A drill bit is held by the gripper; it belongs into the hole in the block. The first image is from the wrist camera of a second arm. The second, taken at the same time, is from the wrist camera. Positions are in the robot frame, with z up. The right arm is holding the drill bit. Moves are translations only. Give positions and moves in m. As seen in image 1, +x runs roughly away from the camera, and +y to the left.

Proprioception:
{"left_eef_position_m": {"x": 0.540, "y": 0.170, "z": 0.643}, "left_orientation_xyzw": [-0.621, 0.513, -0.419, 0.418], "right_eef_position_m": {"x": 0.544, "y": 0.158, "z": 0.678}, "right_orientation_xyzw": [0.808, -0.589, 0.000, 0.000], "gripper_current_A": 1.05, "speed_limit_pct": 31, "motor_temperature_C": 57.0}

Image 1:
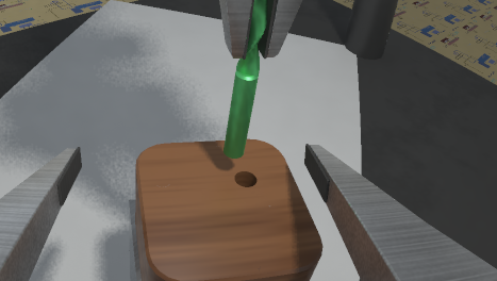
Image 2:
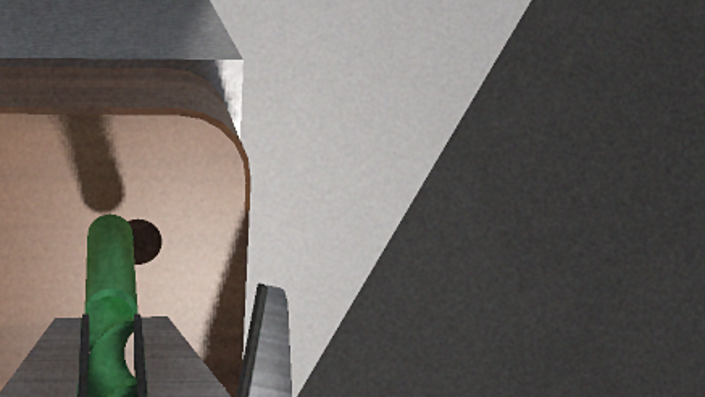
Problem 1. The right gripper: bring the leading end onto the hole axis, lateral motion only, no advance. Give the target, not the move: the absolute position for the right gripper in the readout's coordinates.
{"x": 0.541, "y": 0.153, "z": 0.678}
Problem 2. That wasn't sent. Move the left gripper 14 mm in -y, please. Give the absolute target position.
{"x": 0.540, "y": 0.156, "z": 0.643}
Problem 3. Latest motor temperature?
57.0 C
